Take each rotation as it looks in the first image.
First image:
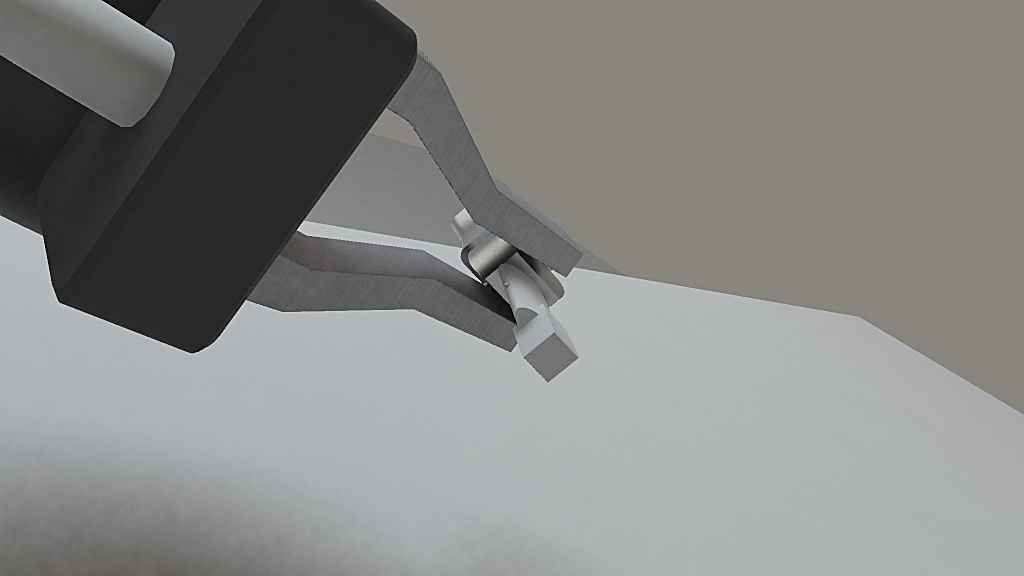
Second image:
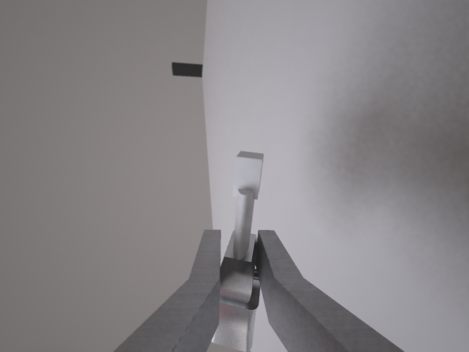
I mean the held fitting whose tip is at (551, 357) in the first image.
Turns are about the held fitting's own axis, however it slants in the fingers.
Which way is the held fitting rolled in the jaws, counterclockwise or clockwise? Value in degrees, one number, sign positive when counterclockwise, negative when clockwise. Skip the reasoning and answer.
-15

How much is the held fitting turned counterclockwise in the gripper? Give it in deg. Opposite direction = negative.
-15
